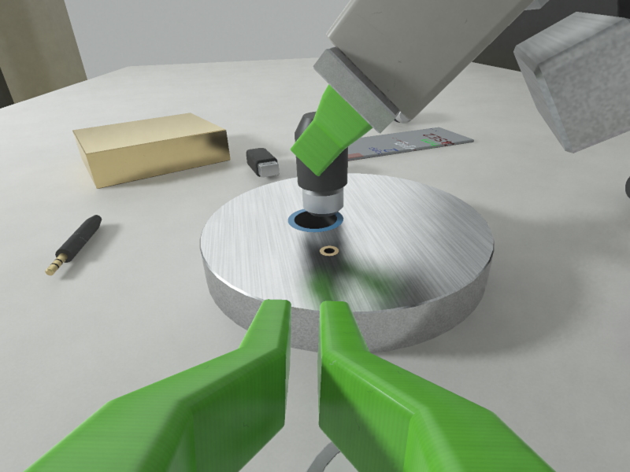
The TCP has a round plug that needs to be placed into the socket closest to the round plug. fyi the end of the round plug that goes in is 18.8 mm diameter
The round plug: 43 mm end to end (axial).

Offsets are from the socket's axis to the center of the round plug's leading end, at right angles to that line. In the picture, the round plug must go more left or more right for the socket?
More left
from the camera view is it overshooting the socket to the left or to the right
to the right
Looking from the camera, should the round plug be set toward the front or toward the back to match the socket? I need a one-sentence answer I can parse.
It should be set toward the front.
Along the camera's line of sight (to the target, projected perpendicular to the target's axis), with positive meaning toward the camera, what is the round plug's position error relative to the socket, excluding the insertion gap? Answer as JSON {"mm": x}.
{"mm": -7}
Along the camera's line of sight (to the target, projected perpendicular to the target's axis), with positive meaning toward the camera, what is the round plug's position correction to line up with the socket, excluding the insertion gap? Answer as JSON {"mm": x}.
{"mm": 7}
